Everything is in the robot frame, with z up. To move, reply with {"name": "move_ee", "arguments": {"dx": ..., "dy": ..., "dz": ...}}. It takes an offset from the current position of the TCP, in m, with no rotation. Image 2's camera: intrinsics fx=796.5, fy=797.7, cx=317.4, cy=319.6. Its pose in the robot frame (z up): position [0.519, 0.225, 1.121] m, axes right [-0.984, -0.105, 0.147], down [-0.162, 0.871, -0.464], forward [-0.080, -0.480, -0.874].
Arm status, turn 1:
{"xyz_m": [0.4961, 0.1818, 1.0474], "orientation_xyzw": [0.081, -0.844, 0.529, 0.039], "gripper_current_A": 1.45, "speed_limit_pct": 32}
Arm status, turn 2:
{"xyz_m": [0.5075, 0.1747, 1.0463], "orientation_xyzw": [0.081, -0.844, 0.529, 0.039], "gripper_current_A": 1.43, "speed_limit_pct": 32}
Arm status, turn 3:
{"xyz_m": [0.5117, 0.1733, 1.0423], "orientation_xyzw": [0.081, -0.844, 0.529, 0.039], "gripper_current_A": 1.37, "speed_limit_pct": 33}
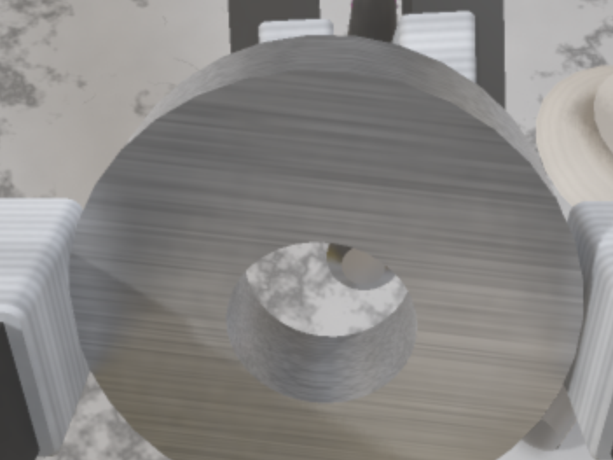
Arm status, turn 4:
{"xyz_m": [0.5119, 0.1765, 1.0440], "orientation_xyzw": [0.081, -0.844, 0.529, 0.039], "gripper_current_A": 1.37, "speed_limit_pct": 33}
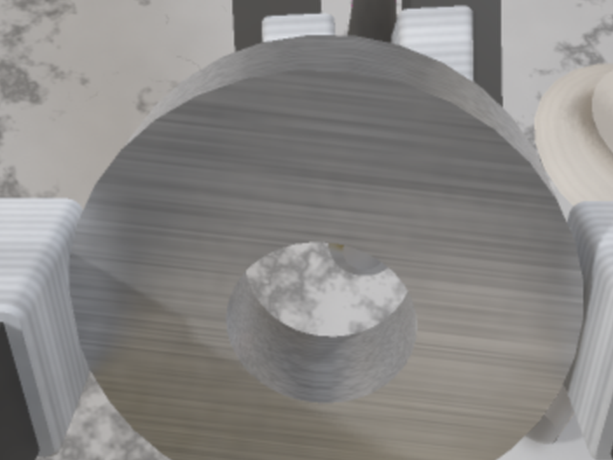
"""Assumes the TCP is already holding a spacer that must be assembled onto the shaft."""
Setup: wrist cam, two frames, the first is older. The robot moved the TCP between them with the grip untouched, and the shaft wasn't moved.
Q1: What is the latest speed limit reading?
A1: 33%
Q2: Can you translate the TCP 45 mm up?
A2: {"name": "move_ee", "arguments": {"dx": 0.0000, "dy": 0.0000, "dz": 0.0450}}
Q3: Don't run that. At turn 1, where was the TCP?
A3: [0.4961, 0.1818, 1.0474]
